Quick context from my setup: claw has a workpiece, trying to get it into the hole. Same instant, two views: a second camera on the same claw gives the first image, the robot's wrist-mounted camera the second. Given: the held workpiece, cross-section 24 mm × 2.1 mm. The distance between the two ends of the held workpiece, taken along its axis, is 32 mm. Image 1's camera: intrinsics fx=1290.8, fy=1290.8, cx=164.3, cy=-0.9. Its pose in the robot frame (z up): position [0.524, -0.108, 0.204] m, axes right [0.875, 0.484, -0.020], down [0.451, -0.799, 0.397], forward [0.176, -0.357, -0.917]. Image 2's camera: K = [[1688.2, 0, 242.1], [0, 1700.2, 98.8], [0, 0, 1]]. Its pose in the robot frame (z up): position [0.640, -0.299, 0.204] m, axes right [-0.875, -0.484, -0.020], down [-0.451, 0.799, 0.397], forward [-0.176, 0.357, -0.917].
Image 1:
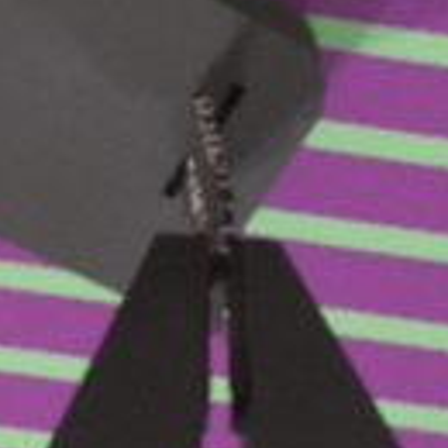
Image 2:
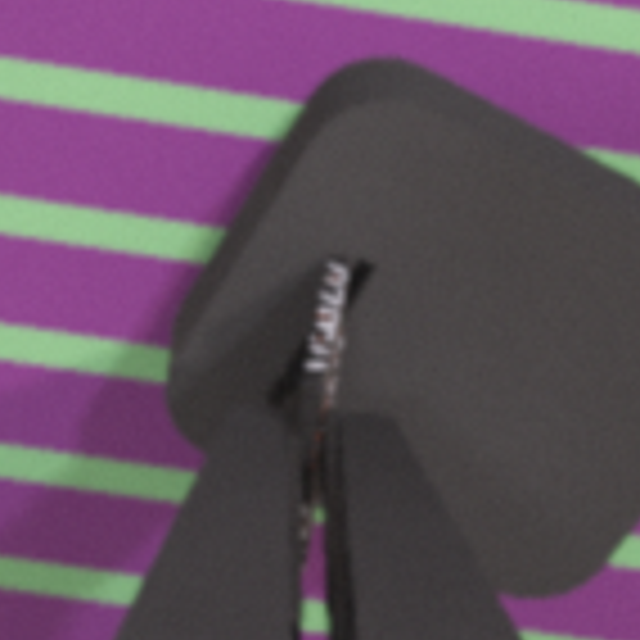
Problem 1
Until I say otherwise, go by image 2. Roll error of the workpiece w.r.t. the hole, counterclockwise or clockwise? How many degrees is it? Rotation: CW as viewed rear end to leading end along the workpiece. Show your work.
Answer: Across its leading end, its midline runs from (324, 338) to (341, 340)
Matched to the hole, that would run from (325, 335) to (339, 343)
So it's rolled about 26° counterclockwise
Answer: 26 deg counterclockwise
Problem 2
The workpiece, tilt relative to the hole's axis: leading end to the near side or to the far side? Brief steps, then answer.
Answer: If it were straight, the workpiece would be seen about 32° from end-on
It's seen about 29° from end-on
Its rear end leans 32 - 29 = 3° to the near side, so its leading end points to the far side
Answer: Far side
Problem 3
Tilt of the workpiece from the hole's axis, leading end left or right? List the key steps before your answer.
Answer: Leading end at (332, 339)
30 mm back along its center line: (306, 469)
If it were straight, that would be at (340, 481)
The difference has a component of 33.8 px left
At about 8.9 px/mm, that's 33.8 / 8.9 = 3.8 mm
Its rear end leans asin(3.8 / 30) = 7° that way, so its leading end points right
Answer: Right
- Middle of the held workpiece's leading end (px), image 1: (193, 151)
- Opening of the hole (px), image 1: (203, 142)
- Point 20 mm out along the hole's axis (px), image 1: (204, 207)
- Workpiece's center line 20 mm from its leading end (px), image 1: (210, 222)
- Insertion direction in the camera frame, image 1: [0.02, -0.40, 0.92]
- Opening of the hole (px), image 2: (319, 335)
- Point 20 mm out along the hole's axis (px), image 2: (323, 424)
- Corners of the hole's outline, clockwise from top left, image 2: (359, 259), (375, 267), (281, 409), (265, 401)
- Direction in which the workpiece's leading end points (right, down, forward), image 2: [0.15, -0.35, 0.92]
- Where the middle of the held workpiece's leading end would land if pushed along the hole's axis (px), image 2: (332, 331)
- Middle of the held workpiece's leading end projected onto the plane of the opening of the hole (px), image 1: (193, 145)
